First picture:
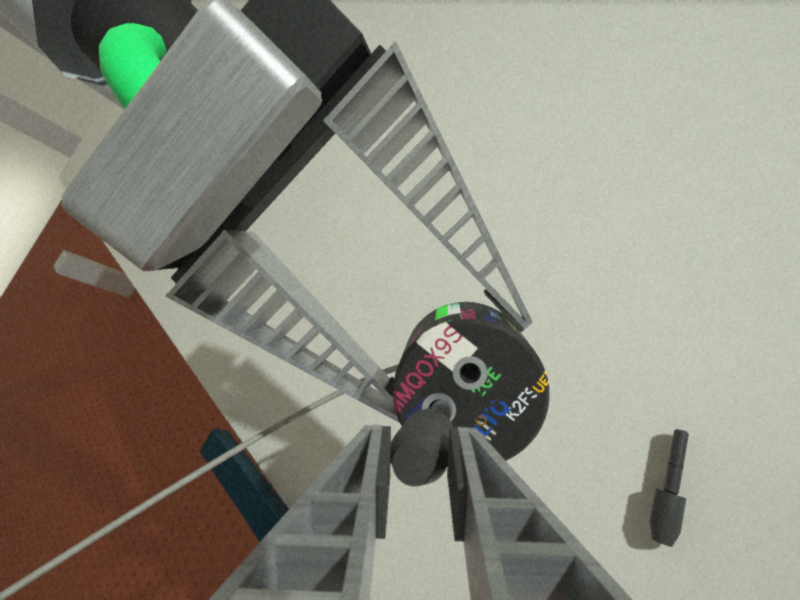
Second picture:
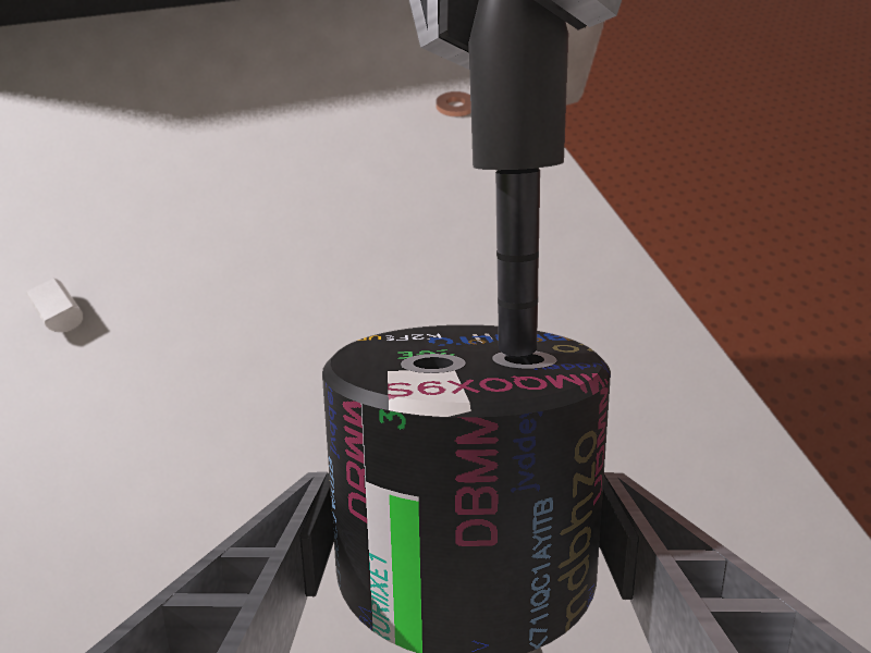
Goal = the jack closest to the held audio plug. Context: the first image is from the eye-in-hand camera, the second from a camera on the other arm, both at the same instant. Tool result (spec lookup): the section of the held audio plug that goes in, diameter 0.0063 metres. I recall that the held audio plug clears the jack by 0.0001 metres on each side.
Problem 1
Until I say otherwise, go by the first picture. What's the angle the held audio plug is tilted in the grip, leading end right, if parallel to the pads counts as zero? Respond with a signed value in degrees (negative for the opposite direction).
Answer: +10
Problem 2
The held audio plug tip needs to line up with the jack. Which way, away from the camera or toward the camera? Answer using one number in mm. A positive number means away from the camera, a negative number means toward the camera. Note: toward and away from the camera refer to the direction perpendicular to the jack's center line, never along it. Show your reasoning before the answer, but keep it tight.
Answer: The first picture: leading end at (442, 409), jack at (438, 409)
The second picture: leading end at (517, 352), jack at (524, 358)
Let g be the gap along the axis, d the offset away from the first picture's camera, and s the offset to the right in the first picture
s ≈ 1.1 mm
In the first picture it looks 0.0 mm out along the axis: 0.36 g + 0.93 d - 0.01 s = 0.0
In the second picture it looks 1.0 mm out along the axis: 0.96 g + 0.23 d + 0.17 s = 1.0
Solving: g = 0.9 mm, d = -0.3 mm
=> +0.3
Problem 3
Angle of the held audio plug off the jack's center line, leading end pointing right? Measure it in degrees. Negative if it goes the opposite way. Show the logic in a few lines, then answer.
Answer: Leading end at (442, 409)
50 mm back along its center line: (415, 460)
If it were straight, that would be at (438, 502)
The difference has a component of 25.7 px left
At about 5.01 px/mm, that's 25.7 / 5.01 = 5.1 mm
Its back end leans asin(5.1 / 50) = 6° that way, so its leading end points right
=> +6
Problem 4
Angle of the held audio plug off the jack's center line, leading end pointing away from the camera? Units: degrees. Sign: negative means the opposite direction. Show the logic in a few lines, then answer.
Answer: Leading end at (442, 409)
50 mm back along its center line: (415, 460)
If it were straight, that would be at (438, 502)
The difference has a component of 37.2 px toward the camera
At about 4.67 px/mm, that's 37.2 / 4.67 = 8.0 mm
Its back end leans asin(8.0 / 50) = 9° that way, so its leading end points away from the camera
=> +9
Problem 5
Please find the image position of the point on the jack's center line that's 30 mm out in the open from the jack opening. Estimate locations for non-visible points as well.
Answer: (436, 454)
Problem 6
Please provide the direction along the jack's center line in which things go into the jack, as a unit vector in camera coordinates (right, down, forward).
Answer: [0.11, -0.13, 0.99]
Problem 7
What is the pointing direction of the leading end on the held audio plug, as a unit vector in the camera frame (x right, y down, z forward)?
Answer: [0.20, 0.03, 0.98]
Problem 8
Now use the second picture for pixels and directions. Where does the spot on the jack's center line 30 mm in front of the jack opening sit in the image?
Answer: (529, 169)
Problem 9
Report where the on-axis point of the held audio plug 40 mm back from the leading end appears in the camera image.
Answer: (517, 86)
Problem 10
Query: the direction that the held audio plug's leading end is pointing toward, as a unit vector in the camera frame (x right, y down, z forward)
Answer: [0.07, 0.92, 0.40]
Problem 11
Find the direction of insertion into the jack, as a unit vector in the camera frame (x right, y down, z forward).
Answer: [0.02, 0.97, 0.22]
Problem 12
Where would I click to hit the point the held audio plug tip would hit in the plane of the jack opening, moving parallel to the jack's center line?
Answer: (517, 358)
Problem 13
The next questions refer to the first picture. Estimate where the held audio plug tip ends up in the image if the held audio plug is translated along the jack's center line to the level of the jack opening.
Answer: (442, 408)
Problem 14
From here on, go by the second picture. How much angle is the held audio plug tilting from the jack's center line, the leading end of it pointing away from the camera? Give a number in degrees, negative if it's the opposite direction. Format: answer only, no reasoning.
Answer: +11
